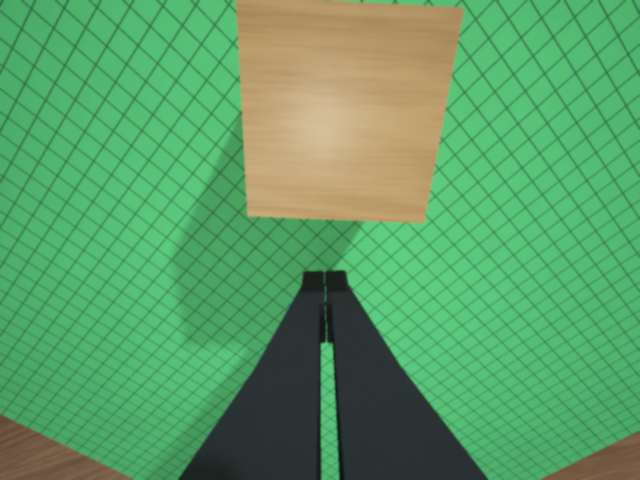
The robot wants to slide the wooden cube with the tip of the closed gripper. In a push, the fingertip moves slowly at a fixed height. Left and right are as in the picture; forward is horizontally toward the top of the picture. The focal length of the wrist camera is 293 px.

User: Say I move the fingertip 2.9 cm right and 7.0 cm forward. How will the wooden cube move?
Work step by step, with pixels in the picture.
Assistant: The push goes from (325, 289) to (404, 125).
In the picture, it goes mostly up.
The center of mass is at (337, 123).
The push's line passes right of the center of mass.
Pushing up, right of the center of mass, turns it counterclockwise.
Answer: It slides, and turns counterclockwise by about 30° (seen from above).

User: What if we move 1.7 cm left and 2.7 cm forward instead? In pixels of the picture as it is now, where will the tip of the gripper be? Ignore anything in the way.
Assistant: (284, 234)

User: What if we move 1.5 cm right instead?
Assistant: (358, 289)

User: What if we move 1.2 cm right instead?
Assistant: (350, 289)

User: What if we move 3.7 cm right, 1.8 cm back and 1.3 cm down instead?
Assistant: (395, 306)

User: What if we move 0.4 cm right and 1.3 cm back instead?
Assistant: (332, 311)
